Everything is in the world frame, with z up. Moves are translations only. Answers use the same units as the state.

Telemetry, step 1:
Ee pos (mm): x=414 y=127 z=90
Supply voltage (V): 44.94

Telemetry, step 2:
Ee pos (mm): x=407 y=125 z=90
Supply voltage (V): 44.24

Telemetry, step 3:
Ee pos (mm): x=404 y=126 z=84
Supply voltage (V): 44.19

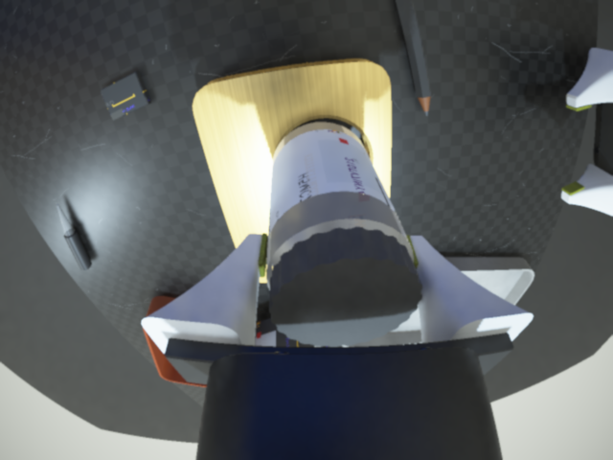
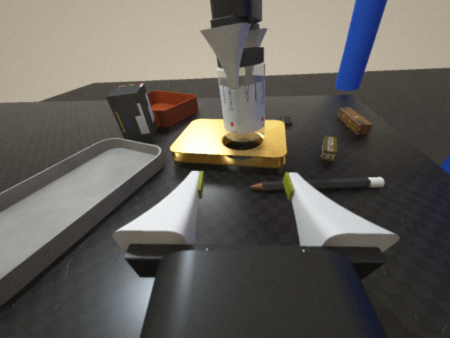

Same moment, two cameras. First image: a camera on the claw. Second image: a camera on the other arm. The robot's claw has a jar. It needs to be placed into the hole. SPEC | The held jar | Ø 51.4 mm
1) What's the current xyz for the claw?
x=404 y=126 z=84

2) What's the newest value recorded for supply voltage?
44.19 V

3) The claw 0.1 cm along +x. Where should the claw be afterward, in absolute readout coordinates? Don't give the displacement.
x=405 y=126 z=84

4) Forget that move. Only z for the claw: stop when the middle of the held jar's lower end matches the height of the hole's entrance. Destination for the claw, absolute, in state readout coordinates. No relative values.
x=404 y=126 z=77

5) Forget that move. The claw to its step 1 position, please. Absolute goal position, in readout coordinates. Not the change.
x=414 y=127 z=90
